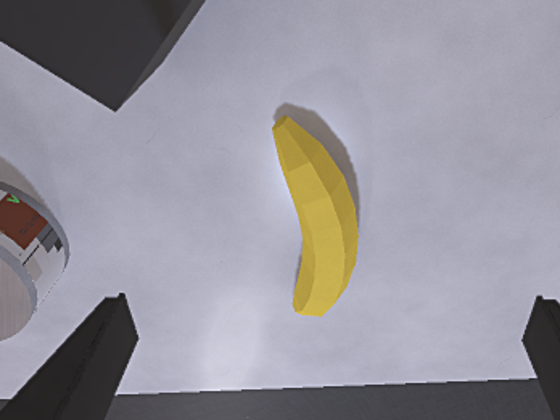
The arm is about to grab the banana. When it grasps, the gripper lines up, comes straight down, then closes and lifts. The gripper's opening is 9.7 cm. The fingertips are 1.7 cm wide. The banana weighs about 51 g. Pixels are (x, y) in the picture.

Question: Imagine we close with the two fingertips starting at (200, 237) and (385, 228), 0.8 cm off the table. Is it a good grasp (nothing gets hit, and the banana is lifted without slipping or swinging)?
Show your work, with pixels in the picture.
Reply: Way in: clear.
The fingers overlap it by 1.7 cm from their tips.
Width at the pads: 2.9 cm
Once gripped, the pads press on it head-on.
Weight: about 51 g
Center of mass: (321, 235), 0.5 cm horizontally from the middle of where it's gripped
The pads can hold that.
Answer: Yes.
